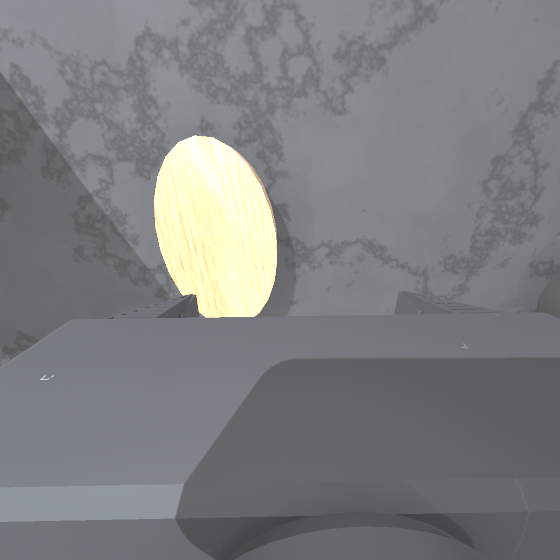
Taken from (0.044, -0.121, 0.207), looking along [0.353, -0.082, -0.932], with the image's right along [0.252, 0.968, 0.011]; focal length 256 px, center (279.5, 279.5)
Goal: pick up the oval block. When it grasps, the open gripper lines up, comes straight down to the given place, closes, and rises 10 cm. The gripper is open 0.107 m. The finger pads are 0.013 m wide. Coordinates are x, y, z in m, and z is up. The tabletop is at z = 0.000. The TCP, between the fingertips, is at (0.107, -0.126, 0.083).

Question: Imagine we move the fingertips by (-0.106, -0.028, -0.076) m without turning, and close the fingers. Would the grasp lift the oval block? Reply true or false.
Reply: false

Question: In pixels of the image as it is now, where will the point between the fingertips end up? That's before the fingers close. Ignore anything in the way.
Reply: (213, 127)

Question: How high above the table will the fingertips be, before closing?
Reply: 0.007 m
